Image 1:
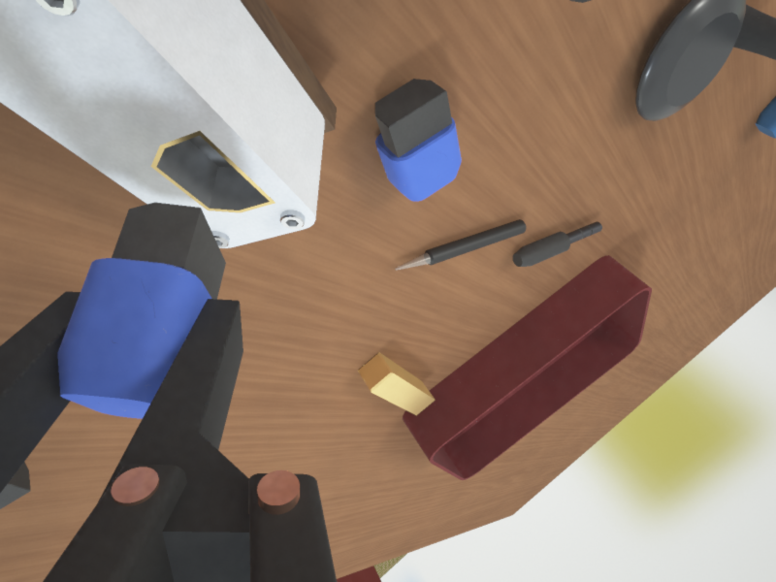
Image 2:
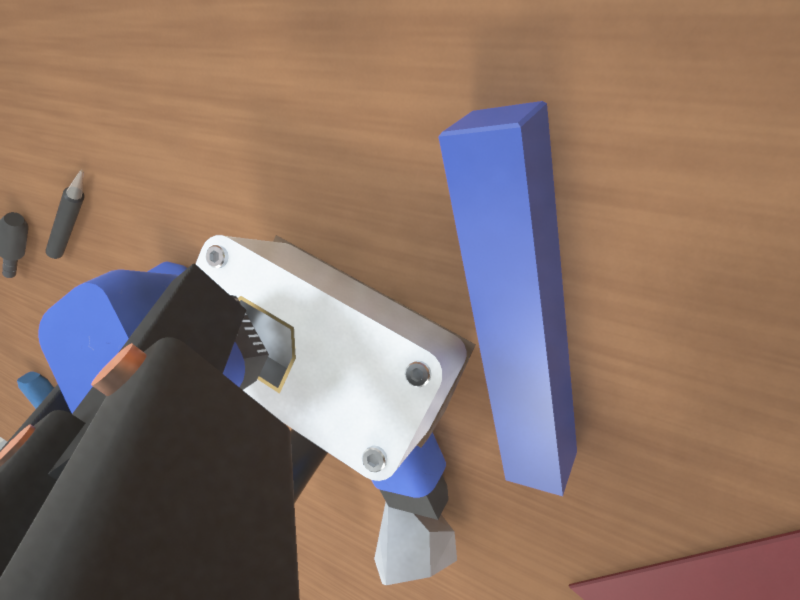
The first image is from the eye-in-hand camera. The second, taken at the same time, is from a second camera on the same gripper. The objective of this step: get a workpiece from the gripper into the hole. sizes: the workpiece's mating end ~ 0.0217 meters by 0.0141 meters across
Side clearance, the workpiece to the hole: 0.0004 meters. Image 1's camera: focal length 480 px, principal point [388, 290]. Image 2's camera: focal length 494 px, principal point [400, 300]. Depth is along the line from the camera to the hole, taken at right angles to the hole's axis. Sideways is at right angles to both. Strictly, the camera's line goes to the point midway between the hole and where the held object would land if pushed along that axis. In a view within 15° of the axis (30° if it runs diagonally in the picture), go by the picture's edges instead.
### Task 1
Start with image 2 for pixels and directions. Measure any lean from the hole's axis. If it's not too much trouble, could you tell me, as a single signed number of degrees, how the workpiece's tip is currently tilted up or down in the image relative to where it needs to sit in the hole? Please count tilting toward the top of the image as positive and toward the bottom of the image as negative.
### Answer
-3°
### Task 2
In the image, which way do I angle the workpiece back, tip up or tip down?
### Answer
Tip up
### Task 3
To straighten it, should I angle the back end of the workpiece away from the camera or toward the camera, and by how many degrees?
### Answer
Away from the camera, 2 degrees
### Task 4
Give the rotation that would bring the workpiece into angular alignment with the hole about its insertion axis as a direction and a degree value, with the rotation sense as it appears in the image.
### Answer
anticlockwise 29 deg
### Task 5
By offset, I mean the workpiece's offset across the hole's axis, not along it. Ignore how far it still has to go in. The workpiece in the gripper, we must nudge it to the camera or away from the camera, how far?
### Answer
Away from the camera, 3.4 mm.
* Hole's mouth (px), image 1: [210, 180]
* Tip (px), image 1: [179, 233]
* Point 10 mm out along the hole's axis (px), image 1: [201, 218]
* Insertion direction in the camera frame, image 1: [0.01, -0.89, 0.45]
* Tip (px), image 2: [229, 341]
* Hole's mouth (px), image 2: [254, 340]
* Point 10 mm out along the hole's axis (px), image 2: [229, 345]
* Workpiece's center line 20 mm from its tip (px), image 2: [163, 348]
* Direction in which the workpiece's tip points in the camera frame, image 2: [0.27, 0.02, 0.96]
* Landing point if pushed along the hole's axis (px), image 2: [265, 334]
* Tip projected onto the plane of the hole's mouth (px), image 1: [193, 177]
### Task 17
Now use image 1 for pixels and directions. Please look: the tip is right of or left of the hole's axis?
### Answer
Left
